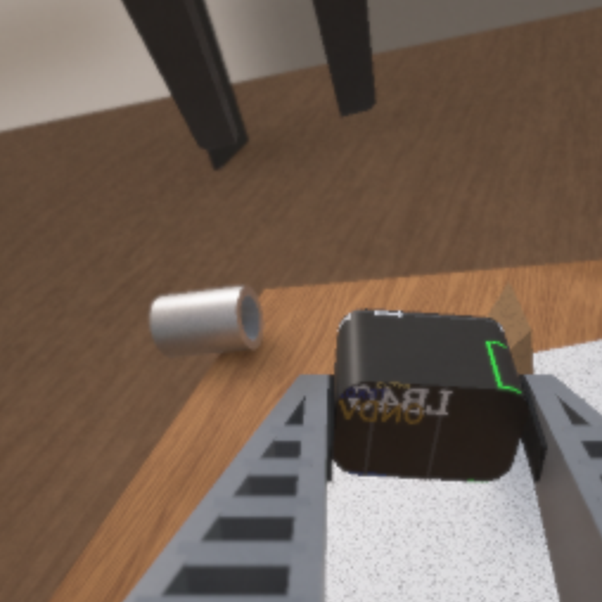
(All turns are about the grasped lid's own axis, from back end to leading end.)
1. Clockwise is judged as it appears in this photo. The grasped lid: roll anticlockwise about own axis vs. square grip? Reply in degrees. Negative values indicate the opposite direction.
-4

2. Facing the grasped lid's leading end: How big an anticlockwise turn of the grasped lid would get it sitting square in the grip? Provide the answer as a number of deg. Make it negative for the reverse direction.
-4
